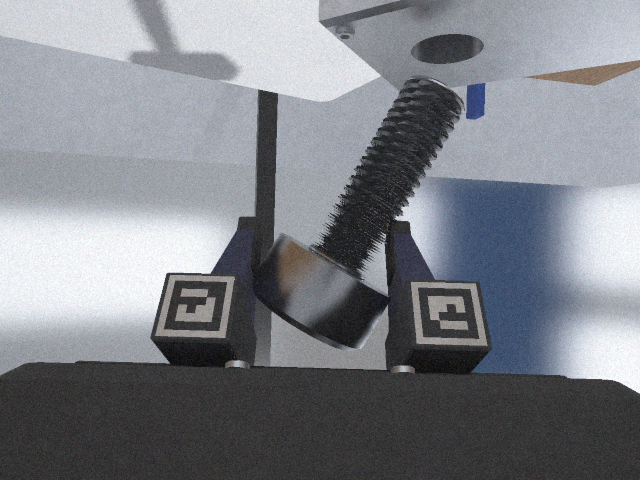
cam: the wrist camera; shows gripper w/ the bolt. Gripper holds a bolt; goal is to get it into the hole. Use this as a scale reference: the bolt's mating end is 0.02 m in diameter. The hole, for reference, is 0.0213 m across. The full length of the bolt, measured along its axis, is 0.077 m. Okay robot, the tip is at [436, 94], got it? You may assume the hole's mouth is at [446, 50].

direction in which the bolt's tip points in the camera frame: [0.51, -0.86, -0.01]
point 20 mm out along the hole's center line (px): [444, 115]
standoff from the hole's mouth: 14.7 mm
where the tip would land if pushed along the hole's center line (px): [437, 44]
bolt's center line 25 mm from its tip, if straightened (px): [434, 178]

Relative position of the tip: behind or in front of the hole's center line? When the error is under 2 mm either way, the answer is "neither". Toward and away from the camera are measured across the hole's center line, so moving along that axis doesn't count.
in front

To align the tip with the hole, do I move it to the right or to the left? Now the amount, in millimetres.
2.6 mm right

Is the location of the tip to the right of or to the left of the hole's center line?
left

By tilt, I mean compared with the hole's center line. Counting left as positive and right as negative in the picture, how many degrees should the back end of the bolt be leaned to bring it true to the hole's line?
-28.1°

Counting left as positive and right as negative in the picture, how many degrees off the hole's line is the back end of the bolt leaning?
28.1°
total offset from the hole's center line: 5.2 mm
